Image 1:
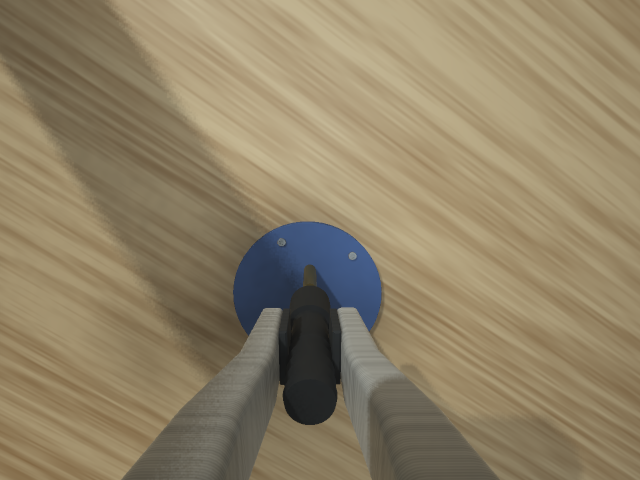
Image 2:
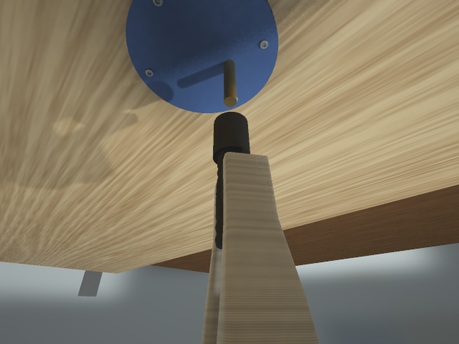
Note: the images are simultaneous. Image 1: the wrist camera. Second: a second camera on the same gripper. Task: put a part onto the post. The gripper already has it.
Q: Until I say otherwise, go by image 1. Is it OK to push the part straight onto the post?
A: Yes. It's lined up and straight, so guide it straight on.
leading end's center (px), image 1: (310, 304)
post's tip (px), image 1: (309, 290)
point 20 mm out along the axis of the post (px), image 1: (310, 308)
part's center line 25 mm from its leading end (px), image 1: (310, 334)
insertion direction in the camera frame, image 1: [0.00, -0.19, 0.98]
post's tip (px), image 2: (230, 102)
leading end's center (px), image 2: (230, 124)
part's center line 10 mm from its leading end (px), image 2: (231, 140)
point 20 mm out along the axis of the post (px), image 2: (230, 131)
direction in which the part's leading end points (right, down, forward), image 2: [0.00, -0.84, 0.53]
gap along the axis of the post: 15.3 mm
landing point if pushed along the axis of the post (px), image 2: (230, 102)
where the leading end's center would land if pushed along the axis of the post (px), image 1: (309, 290)
